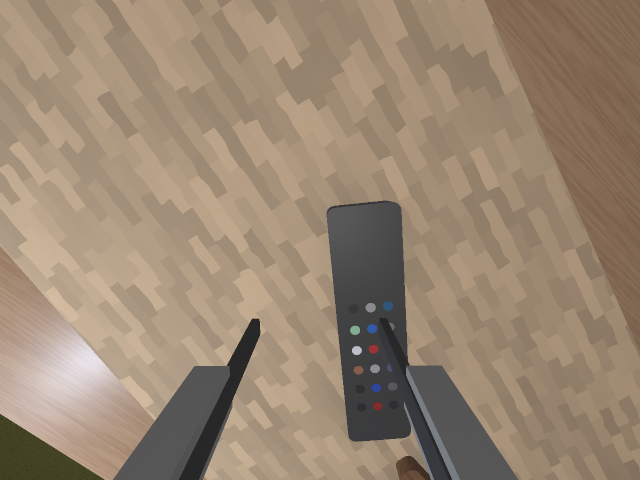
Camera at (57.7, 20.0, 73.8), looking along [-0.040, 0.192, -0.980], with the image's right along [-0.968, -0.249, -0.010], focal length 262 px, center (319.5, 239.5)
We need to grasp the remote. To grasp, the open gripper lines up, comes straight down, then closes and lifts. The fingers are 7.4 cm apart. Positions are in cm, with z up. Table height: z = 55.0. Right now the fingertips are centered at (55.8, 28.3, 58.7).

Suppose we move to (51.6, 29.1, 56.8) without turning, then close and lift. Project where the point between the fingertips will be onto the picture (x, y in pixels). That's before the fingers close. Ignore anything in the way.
(372, 335)

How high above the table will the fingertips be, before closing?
1.8 cm

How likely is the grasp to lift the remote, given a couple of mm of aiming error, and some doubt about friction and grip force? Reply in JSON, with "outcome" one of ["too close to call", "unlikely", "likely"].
{"outcome": "too close to call"}

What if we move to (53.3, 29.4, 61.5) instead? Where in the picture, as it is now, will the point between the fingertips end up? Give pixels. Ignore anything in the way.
(357, 381)

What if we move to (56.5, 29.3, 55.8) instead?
(306, 315)

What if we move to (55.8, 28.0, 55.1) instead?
(320, 297)

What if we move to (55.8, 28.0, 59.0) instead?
(320, 323)

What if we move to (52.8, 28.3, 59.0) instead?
(365, 339)
